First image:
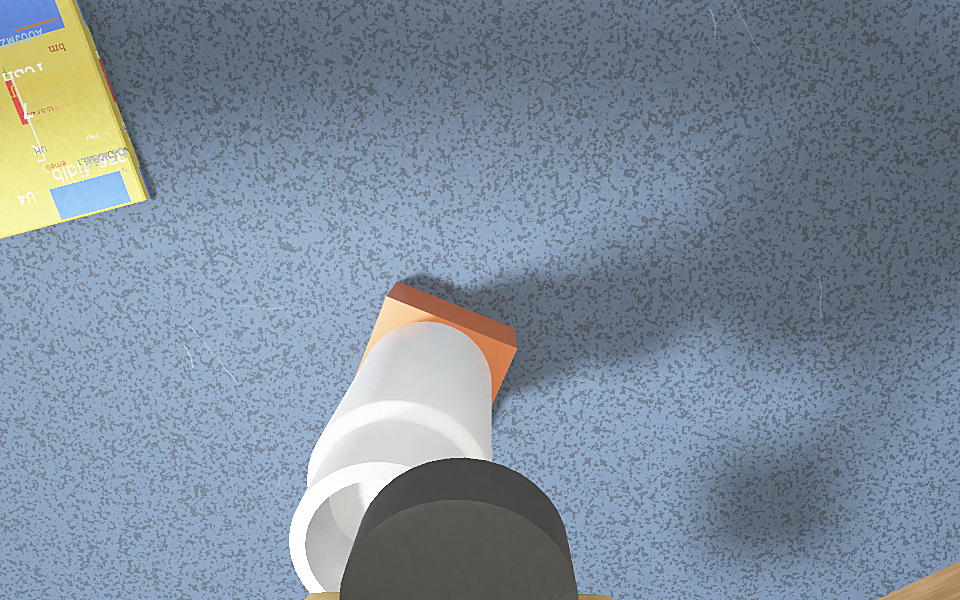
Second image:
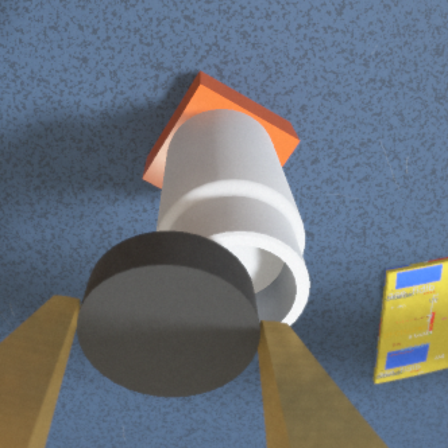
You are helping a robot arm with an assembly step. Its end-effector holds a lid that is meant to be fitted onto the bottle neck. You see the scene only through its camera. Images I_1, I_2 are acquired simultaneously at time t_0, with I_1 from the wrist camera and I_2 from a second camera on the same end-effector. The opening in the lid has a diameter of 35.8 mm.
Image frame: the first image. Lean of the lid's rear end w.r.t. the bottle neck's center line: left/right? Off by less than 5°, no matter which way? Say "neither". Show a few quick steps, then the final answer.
Leading end at (462, 553)
10 mm back along its center line: (459, 591)
If it were straight, that would be at (459, 591)
The difference has a component of 0.0 px right
At about 6.02 px/mm, that's 0.0 / 6.02 = 0.0 mm
Its rear end leans asin(0.0 / 10) = 0° that way
Answer: neither

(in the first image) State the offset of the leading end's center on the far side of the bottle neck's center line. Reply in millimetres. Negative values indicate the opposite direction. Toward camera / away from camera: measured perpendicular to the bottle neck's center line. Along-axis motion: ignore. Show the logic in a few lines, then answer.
The first image: leading end at (462, 553), bottle neck at (382, 549)
The second image: leading end at (170, 300), bottle neck at (235, 295)
Let g be the gap along the axis, d the offset away from the first image's camera, and s the offset to the right in the first image
s ≈ 14.7 mm
In the first image it looks -2.7 mm out along the axis: 0.6 g + 0.8 d - 0.08 s = -2.7
In the second image it looks -0.5 mm out along the axis: 0.61 g - 0.72 d - 0.34 s = -0.5
Solving: g = 2.7 mm, d = -3.9 mm
Answer: -3.9

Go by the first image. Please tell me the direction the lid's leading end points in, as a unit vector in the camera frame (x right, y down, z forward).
[0.02, -0.24, 0.97]

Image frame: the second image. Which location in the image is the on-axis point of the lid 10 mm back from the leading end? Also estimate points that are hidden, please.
(168, 328)

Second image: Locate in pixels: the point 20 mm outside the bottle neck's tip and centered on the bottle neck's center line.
(241, 353)

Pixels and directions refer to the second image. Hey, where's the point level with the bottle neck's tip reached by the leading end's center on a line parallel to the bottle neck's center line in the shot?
(171, 293)

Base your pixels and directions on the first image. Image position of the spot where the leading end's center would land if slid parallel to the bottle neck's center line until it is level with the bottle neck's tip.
(463, 544)
